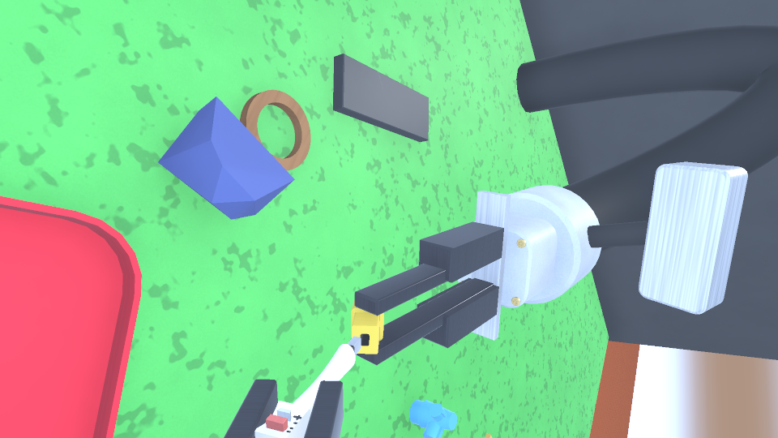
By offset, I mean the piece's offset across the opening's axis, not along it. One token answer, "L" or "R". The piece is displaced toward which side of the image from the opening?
L
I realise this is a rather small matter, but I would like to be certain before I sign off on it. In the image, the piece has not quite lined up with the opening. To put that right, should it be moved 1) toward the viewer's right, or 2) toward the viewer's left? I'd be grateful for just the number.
1
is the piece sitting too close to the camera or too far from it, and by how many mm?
too close to the camera, 1.4 mm
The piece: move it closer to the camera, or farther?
Farther
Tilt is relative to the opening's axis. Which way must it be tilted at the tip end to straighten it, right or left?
left
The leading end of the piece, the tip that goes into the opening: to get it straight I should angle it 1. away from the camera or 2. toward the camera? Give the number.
1
